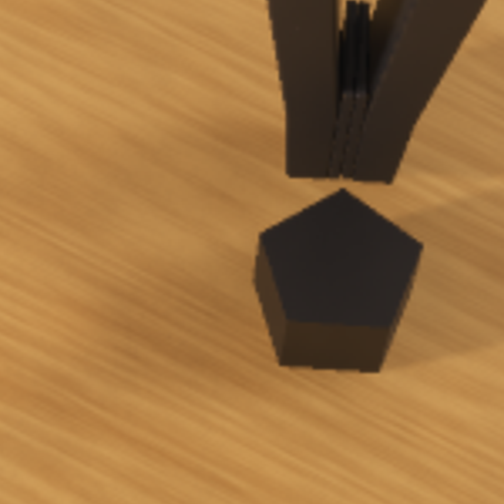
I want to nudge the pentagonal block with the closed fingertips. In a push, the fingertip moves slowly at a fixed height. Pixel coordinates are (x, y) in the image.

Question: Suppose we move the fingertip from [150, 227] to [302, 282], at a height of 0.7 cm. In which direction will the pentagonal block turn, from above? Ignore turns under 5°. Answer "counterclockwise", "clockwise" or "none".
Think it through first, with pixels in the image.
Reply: In the image, it goes mostly right.
The center of mass is at [336, 286]. Projected to the push's height, it's at [334, 293].
The push's line passes through the center of mass.
Pushing right, through the center of mass, slides it with almost no turn.
Answer: none
